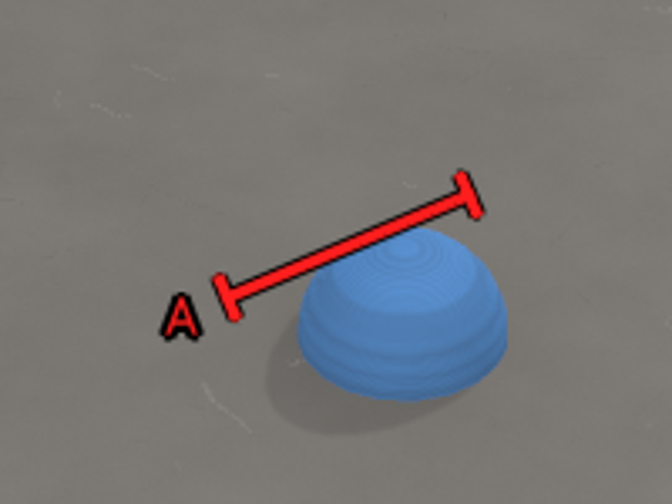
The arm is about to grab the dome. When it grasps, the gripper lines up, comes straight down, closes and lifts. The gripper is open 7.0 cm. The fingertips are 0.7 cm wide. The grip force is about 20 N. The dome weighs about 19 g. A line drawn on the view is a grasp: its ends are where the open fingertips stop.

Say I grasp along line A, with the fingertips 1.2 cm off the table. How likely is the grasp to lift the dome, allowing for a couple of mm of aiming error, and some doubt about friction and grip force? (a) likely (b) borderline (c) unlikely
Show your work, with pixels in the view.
Open fingertips: (227, 297) and (468, 195)
Way in: clear.
The fingers overlap it by 0.4 cm from their tips.
They only catch its edge, so the first finger pushes it aside.
Answer: c
